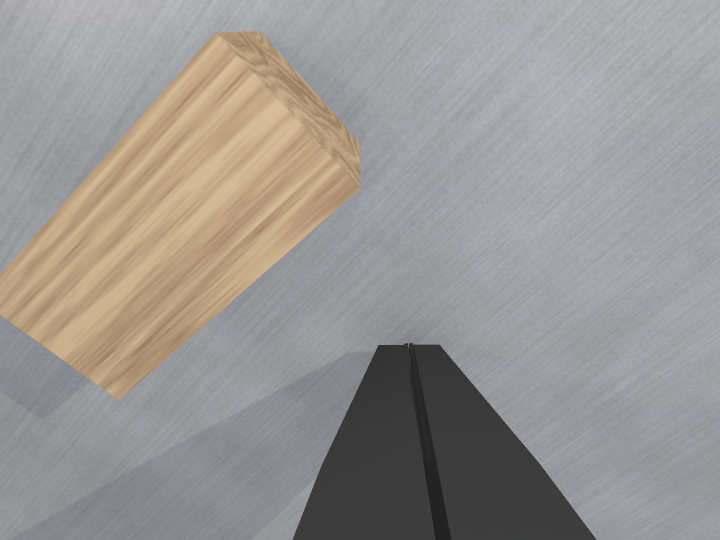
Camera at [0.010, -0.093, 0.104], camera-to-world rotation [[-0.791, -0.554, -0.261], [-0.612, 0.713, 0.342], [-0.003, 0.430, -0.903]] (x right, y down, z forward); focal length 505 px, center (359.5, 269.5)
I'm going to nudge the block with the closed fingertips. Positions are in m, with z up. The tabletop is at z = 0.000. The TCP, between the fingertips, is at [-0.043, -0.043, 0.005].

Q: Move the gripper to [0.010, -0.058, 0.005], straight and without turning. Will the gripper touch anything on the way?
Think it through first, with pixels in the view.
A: Path of the gripper's tip: [407, 364] to [249, 183]
Height above the table: 0.005 m to 0.005 m
After 0.030 m, a finger hits the block at [232, 300].
Answer: Yes

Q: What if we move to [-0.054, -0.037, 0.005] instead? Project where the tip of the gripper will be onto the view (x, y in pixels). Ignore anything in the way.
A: [423, 402]
